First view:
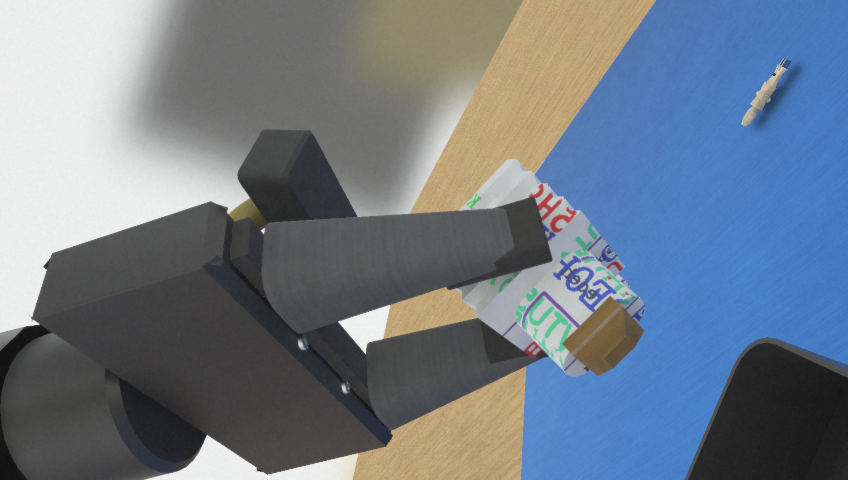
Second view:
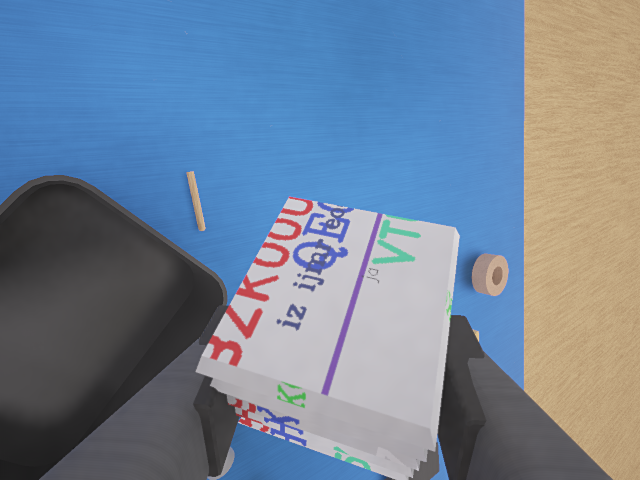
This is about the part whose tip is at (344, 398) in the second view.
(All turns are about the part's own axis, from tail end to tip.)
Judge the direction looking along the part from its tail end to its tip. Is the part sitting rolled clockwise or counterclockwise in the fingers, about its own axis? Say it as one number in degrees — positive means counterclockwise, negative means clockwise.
-15
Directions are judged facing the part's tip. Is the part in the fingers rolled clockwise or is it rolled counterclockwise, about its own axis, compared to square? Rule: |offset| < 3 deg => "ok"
counterclockwise
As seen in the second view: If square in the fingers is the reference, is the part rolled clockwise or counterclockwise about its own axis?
clockwise
